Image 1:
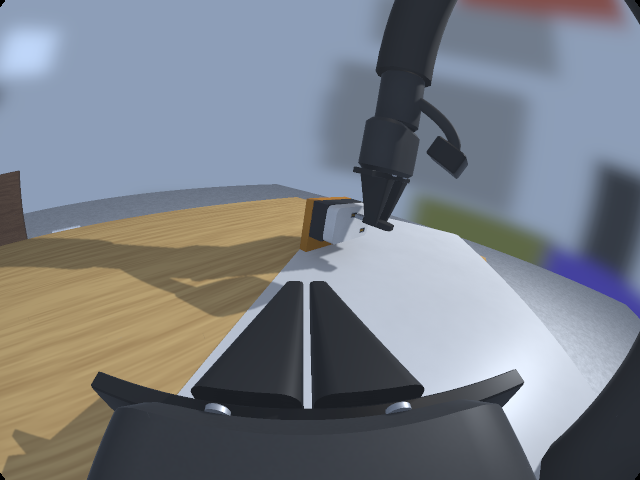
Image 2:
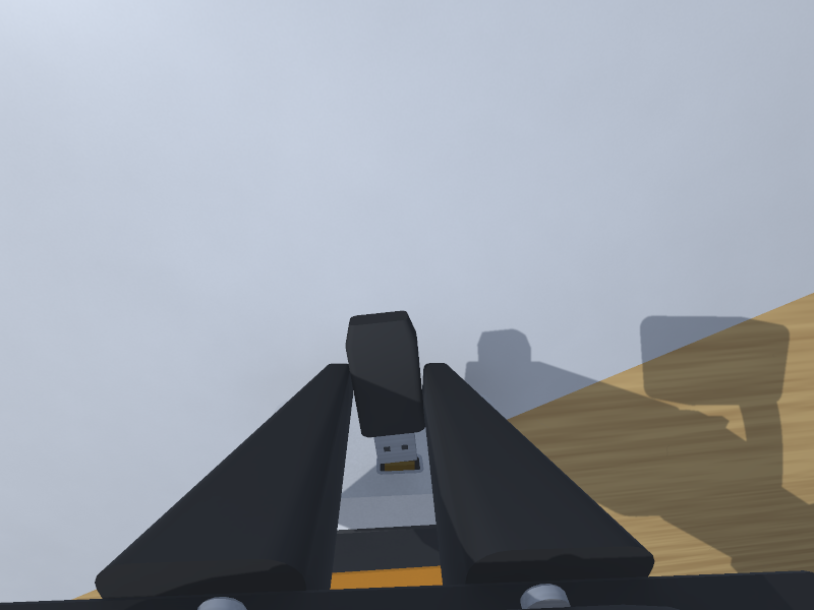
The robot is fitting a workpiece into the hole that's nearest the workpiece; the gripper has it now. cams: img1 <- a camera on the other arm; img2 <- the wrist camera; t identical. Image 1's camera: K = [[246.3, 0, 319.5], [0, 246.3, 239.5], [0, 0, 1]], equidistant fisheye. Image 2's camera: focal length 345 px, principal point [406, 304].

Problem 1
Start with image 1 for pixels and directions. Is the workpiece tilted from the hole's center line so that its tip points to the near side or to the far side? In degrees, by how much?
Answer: Near side, 7 deg

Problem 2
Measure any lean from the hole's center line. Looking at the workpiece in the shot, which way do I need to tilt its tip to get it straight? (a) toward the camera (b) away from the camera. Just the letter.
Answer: b

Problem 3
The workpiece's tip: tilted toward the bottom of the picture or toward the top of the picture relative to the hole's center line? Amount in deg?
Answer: Up, 1 deg

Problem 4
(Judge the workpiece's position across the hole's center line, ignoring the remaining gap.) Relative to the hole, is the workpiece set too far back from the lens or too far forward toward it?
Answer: Too far back from the lens, 1 mm.
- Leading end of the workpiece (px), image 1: [356, 215]
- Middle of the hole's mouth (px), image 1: [354, 215]
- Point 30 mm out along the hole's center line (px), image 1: [375, 222]
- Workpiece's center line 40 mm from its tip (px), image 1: [386, 226]
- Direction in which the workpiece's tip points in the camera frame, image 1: [-0.82, -0.35, 0.45]
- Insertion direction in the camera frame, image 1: [-0.76, -0.32, 0.56]
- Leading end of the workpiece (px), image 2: [397, 456]
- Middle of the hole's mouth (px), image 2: [399, 463]
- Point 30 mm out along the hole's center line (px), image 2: [401, 386]
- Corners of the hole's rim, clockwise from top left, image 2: [379, 458], [418, 456], [420, 469], [379, 471]
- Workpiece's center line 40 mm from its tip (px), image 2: [381, 342]
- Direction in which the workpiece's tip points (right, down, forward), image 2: [0.09, 0.92, 0.37]
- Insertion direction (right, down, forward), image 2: [-0.03, 0.91, 0.42]
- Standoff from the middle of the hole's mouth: 3 mm
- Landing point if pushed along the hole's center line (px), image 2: [397, 464]
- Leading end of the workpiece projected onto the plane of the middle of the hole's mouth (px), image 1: [354, 214]
